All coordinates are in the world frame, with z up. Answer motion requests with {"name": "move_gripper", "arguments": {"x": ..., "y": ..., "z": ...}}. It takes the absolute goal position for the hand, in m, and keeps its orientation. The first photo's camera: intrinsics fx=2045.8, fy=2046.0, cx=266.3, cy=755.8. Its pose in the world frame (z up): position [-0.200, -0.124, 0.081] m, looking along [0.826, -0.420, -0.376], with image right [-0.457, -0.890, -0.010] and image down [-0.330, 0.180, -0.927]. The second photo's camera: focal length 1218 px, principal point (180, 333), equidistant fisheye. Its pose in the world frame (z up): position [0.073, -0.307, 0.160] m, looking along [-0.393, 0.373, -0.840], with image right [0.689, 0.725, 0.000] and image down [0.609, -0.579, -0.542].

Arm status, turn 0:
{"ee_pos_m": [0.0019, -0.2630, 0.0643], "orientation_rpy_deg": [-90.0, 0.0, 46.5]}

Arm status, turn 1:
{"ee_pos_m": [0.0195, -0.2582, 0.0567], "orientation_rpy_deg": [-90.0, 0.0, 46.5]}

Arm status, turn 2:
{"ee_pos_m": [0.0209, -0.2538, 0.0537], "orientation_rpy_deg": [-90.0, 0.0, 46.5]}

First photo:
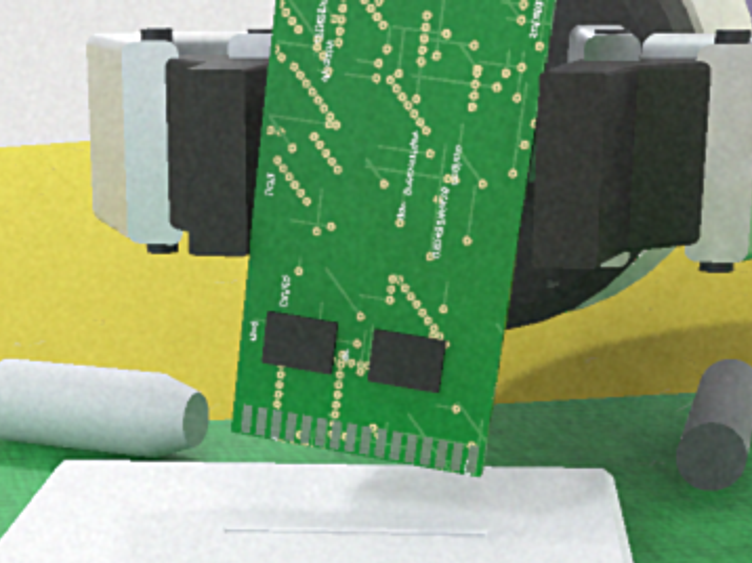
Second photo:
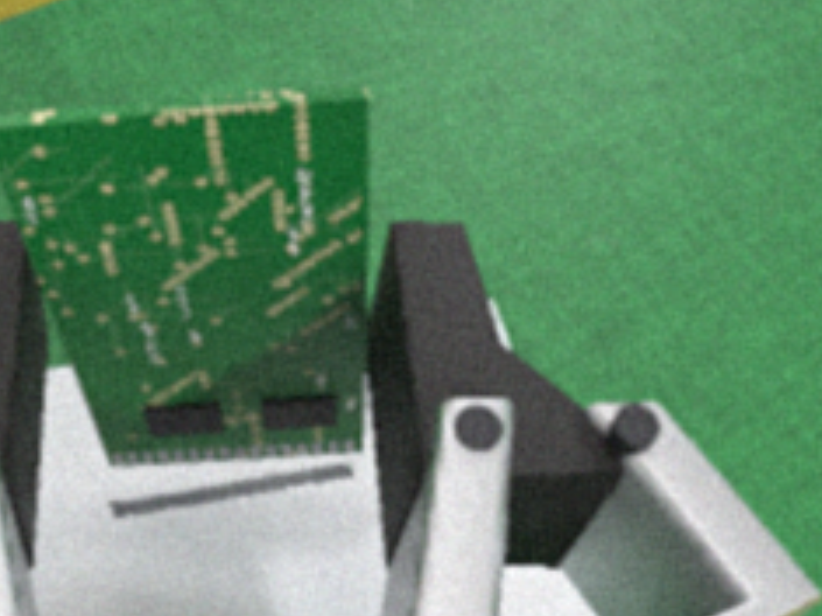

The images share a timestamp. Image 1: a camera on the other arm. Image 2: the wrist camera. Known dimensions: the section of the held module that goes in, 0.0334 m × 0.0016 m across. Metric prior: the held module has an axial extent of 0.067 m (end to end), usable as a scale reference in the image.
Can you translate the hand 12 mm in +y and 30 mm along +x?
{"name": "move_gripper", "arguments": {"x": 0.0509, "y": -0.2418, "z": 0.0537}}

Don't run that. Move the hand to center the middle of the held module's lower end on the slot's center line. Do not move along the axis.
{"name": "move_gripper", "arguments": {"x": 0.0209, "y": -0.2538, "z": 0.0537}}
